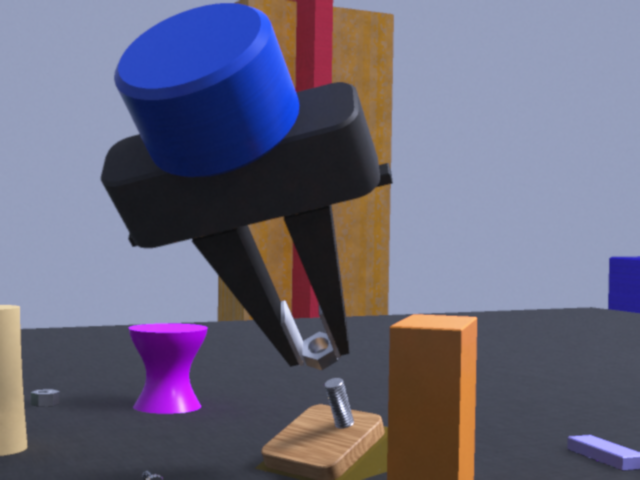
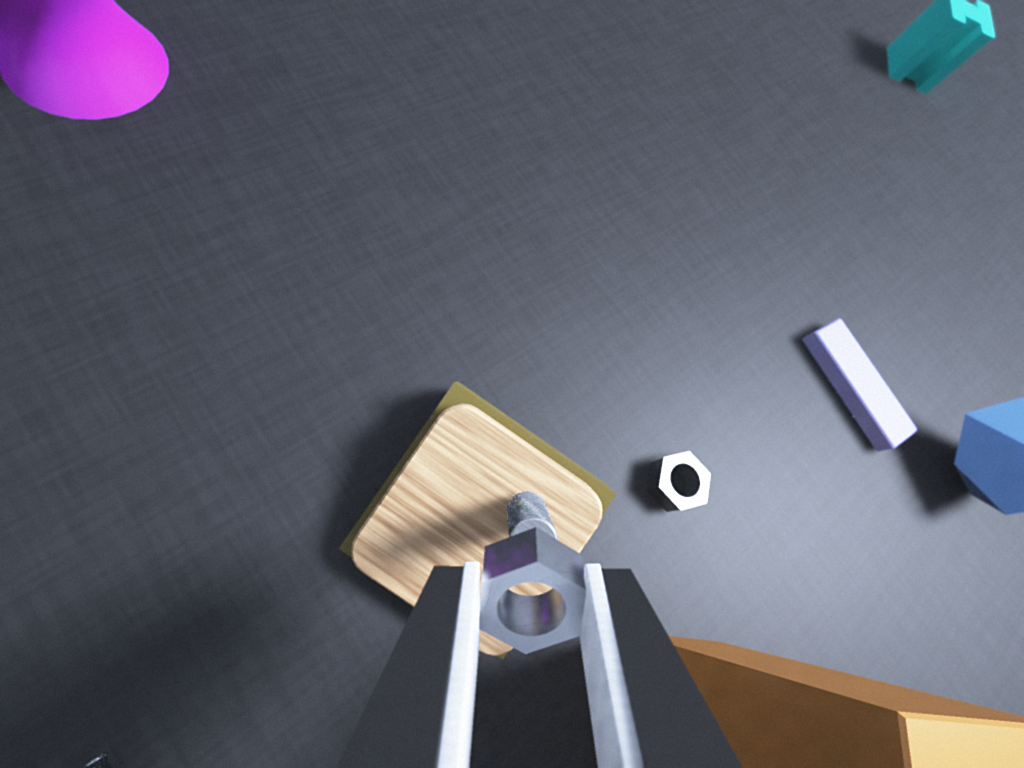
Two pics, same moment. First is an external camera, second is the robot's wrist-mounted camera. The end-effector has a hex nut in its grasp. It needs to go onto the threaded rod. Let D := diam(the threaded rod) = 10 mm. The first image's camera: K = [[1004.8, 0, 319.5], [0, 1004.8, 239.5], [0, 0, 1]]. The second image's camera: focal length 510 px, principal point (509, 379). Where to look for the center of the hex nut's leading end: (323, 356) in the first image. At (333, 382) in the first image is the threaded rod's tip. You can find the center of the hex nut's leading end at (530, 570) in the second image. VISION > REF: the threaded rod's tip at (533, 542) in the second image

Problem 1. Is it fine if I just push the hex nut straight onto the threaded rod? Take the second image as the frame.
Not yet. Swing the hex nut's rear end 6° to the right and 20° toward the viewer, pivoting on its leading end. Shift the hex nut 1.7 mm to the right. Then push it straight on.
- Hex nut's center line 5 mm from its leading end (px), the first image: (320, 350)
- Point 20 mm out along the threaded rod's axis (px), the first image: (324, 347)
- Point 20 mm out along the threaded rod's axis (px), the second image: (542, 583)
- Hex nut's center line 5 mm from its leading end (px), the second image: (530, 592)
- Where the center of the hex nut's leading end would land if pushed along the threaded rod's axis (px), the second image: (525, 541)
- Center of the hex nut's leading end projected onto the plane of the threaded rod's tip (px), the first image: (330, 383)
